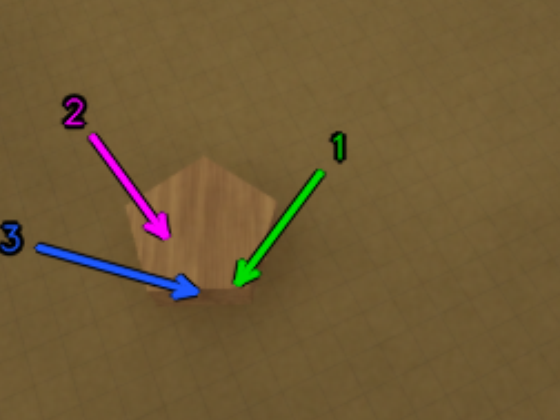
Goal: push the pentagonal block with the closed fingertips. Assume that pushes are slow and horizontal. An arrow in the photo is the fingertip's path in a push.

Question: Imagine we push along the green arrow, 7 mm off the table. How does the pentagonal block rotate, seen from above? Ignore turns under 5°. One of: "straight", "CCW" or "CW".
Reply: CW
